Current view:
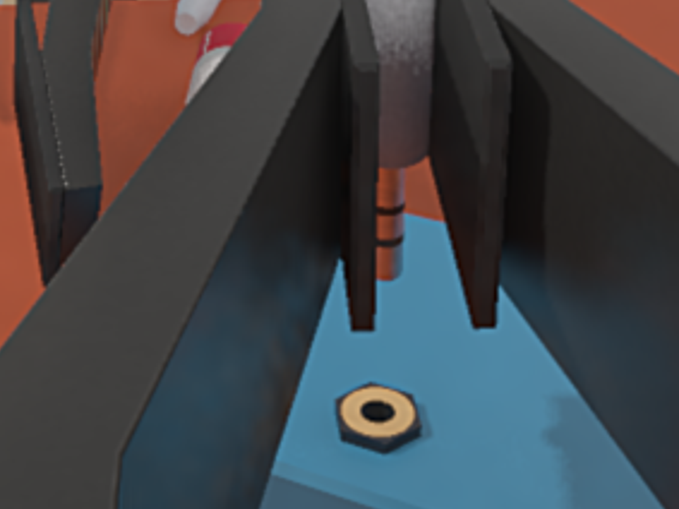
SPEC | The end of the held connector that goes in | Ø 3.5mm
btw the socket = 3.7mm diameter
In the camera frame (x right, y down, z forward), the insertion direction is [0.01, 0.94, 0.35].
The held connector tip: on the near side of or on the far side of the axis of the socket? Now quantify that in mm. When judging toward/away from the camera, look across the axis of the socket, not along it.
3 mm to the near side
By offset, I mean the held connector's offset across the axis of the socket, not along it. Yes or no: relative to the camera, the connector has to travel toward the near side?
No
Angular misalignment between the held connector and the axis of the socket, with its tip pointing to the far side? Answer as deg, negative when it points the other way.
0
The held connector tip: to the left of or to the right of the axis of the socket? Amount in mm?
0 mm
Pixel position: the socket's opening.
(377, 411)
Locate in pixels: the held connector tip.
(384, 274)
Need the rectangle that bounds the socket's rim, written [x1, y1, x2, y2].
[359, 399, 395, 424]
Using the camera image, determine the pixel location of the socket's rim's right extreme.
(395, 412)
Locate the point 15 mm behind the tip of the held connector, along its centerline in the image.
(388, 139)
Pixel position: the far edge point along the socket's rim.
(378, 399)
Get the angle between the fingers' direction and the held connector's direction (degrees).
91
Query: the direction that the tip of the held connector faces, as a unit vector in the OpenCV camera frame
[0.01, 0.94, 0.35]
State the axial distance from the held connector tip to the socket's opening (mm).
18
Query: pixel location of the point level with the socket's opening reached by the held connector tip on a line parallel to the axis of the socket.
(379, 428)
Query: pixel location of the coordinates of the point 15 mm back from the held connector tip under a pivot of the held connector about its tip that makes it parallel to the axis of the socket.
(388, 138)
